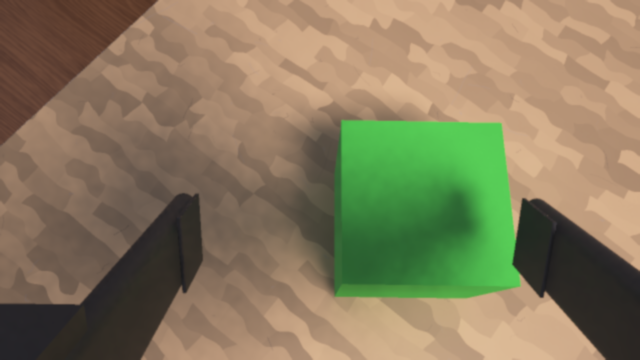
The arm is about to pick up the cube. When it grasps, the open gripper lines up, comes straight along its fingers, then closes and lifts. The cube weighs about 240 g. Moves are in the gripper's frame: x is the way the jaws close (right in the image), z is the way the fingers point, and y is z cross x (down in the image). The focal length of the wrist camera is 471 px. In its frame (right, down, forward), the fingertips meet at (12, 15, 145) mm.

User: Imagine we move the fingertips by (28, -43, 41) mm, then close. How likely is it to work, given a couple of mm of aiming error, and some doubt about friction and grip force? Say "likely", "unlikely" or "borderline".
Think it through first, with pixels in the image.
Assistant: Open fingertips: (298, 75) and (564, 79)
Their height above the table: 84 mm
Way in: clear.
Between the pads: nothing. They close 23 mm to the side of it.
Answer: unlikely
